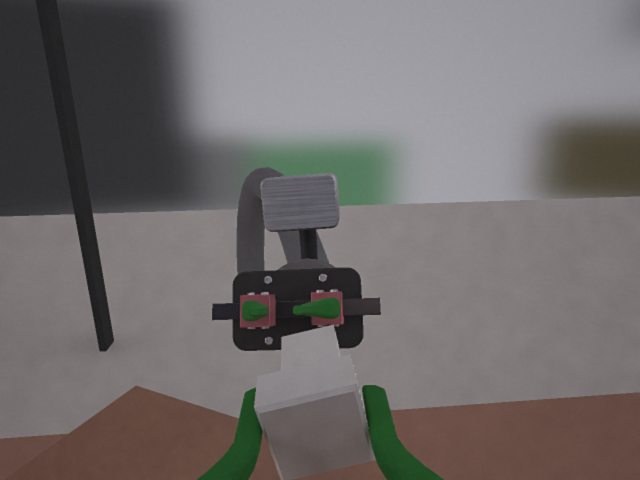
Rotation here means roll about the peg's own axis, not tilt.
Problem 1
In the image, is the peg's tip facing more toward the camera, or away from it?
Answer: Away
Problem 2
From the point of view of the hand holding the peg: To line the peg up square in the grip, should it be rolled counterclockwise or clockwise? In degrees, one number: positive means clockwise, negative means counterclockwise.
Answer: 13
